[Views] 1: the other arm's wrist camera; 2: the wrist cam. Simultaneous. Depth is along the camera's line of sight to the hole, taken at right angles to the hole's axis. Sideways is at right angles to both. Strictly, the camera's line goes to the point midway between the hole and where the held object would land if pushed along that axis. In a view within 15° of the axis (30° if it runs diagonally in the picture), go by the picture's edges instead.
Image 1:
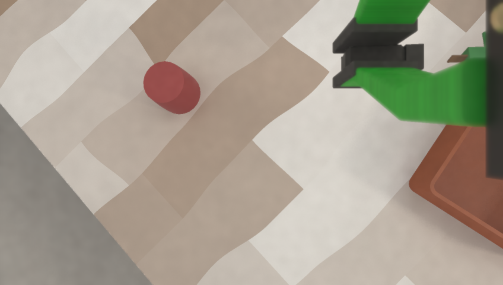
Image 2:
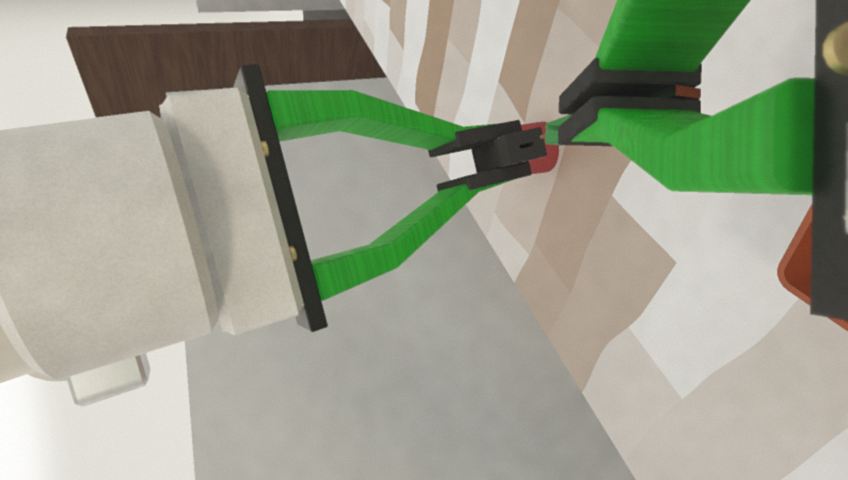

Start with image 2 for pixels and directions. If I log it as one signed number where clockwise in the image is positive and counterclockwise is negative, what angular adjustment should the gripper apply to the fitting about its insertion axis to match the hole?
-16°

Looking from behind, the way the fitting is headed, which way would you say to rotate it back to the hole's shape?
Counterclockwise.

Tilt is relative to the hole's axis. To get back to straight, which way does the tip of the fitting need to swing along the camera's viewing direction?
Toward the camera

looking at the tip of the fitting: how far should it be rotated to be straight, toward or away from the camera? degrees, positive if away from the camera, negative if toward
-2°

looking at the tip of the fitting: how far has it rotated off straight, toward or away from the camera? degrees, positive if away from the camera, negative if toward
+2°
